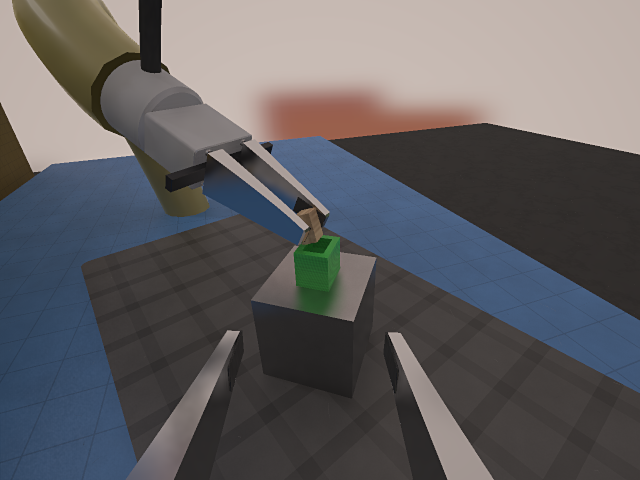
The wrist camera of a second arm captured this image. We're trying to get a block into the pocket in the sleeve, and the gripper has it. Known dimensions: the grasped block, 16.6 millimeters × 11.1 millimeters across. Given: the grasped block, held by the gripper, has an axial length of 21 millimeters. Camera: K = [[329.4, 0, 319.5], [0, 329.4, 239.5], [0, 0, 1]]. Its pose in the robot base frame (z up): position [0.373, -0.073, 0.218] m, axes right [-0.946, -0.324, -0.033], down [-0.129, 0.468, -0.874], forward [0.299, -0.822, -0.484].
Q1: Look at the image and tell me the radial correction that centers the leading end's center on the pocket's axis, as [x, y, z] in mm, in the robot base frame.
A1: [-3.2, -0.2, 0.0]
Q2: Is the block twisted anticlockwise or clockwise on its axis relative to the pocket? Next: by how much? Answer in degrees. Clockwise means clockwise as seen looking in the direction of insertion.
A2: anticlockwise, 5°
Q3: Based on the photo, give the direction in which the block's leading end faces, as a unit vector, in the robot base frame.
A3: [-0.30, 0.15, -0.94]
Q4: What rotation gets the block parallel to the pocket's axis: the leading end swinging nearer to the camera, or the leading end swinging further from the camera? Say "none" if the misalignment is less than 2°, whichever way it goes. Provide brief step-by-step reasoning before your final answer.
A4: If it were straight, the block would be seen about 61° from end-on
It's seen about 76° from end-on
Its rear end leans 76 - 61 = 15° further from the camera, so its leading end points nearer to the camera
Answer: further
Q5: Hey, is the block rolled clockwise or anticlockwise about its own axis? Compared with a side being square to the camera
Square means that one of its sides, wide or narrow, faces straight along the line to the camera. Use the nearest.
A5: clockwise
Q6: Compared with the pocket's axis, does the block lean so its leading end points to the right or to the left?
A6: right
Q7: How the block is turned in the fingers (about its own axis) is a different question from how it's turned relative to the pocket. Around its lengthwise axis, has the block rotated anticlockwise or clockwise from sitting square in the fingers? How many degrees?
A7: anticlockwise, 18°
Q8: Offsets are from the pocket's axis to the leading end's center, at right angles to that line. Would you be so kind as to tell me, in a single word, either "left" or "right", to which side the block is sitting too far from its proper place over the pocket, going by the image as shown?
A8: left
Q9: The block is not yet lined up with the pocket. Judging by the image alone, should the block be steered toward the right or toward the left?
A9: Toward the right
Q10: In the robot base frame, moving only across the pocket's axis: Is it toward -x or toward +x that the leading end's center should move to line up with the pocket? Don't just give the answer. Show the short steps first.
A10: Move to the right ≈ 3.1 mm, along [-0.93, -0.36, 0.00]
Move further from the camera ≈ -1.0 mm, along [0.36, -0.93, 0.00]
x: 3.1 × -0.93 + -1.0 × 0.36 = -3.2 mm
Answer: -x
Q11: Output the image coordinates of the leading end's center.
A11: x=313, y=240
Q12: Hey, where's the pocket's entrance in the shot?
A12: x=317, y=244
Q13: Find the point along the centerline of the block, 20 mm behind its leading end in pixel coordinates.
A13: x=305, y=213
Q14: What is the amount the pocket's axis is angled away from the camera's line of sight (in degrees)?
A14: 60°
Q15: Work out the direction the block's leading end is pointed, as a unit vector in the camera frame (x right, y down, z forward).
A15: [0.26, 0.93, 0.24]
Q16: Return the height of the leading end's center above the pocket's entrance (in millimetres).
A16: 3.2 mm
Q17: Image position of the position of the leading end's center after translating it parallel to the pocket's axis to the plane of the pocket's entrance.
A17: x=313, y=244
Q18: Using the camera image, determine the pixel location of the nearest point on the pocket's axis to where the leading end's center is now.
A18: x=317, y=240
